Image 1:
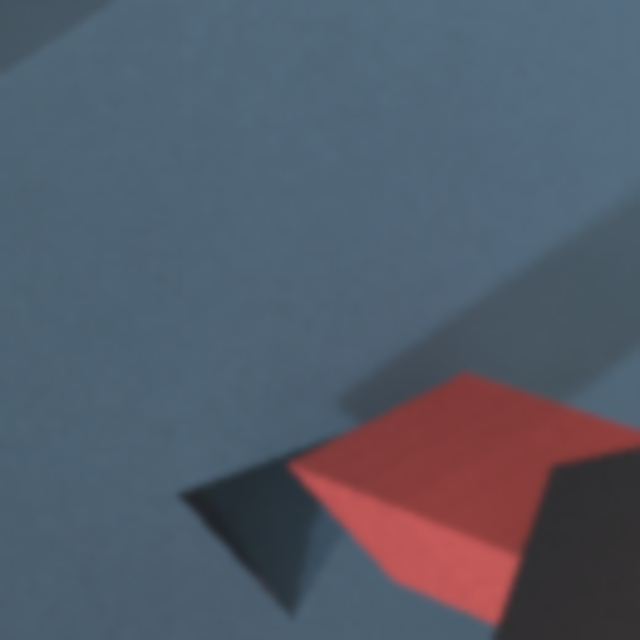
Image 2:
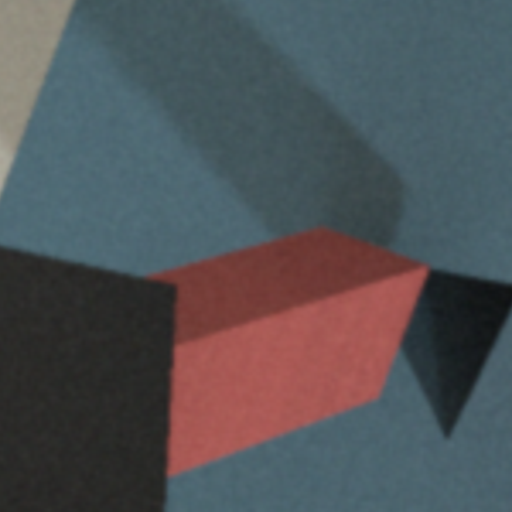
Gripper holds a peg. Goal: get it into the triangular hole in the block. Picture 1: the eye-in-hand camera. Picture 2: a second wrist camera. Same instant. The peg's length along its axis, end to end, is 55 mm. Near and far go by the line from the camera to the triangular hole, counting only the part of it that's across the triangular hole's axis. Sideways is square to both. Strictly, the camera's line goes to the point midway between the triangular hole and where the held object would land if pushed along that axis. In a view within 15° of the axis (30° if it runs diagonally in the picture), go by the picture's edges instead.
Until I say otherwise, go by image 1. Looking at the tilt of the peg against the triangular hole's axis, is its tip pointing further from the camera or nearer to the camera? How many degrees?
Further, 6°

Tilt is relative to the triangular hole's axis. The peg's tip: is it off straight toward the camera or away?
Away, by 6°.

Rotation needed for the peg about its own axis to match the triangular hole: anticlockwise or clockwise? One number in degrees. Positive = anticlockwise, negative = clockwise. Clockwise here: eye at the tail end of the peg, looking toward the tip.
-1

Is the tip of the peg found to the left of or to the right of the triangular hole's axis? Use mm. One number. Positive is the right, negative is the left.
6

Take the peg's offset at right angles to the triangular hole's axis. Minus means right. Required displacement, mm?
6 mm

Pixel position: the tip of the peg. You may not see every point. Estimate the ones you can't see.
(380, 468)

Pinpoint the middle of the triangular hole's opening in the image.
(299, 505)

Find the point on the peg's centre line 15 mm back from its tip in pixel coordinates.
(507, 518)

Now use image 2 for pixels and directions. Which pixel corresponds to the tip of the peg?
(380, 294)

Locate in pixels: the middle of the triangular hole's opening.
(440, 326)

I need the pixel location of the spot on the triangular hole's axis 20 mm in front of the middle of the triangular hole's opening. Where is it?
(318, 422)

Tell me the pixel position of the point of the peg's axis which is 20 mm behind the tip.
(201, 352)

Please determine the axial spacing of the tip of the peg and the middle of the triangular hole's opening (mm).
2 mm

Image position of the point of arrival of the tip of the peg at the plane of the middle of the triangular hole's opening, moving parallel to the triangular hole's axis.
(394, 284)

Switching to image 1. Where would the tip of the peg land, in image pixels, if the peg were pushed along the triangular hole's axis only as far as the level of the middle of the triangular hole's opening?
(366, 452)
